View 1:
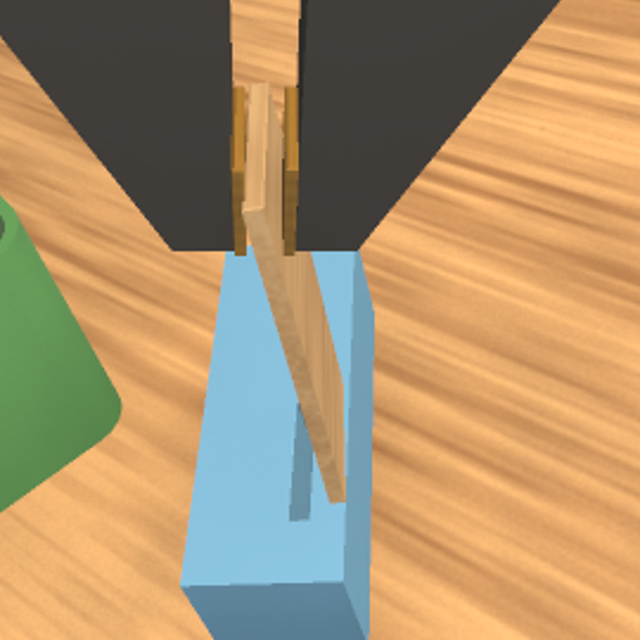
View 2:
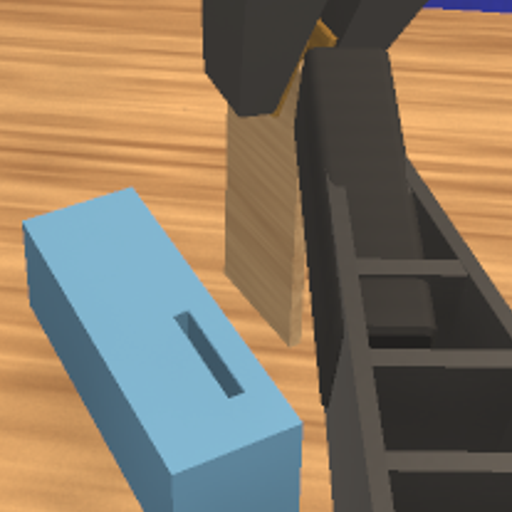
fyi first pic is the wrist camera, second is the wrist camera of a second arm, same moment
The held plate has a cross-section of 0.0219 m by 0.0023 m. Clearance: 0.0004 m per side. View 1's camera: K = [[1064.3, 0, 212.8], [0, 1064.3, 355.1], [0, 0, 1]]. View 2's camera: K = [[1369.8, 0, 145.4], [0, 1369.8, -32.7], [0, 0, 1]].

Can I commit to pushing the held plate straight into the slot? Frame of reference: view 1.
Not yet. Roll the held plate 3.2° clockwise, as seen from its top. Shift the held plate 5.9 mm to the left and 7.7 mm away from the viewer. Then slide it straight in.
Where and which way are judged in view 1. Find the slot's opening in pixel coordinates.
(302, 458)
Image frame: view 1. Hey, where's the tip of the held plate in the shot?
(336, 440)
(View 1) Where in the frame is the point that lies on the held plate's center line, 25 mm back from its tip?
(306, 329)
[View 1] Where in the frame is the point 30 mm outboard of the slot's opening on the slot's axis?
(257, 341)
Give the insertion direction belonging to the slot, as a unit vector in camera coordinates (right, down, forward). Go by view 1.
[0.27, 0.62, 0.74]
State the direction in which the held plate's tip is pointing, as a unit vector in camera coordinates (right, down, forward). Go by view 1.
[0.24, 0.64, 0.73]
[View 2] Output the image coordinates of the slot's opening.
(207, 352)
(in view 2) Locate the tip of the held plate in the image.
(261, 308)
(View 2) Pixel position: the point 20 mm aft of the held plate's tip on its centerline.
(264, 219)
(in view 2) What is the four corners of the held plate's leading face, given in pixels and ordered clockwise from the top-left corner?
(224, 274), (235, 270), (300, 344), (289, 348)
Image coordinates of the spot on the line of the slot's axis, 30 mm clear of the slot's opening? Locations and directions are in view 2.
(206, 226)
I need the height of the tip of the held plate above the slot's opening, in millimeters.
12.1
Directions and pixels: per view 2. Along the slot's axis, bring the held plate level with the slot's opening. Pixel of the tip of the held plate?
(260, 357)
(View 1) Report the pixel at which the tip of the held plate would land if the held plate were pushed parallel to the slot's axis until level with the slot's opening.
(351, 484)
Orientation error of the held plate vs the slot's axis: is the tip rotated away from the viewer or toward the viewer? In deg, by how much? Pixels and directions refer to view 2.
2.0° toward
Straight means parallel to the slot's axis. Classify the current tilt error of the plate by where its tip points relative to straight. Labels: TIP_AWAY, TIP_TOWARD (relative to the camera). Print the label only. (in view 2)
TIP_TOWARD
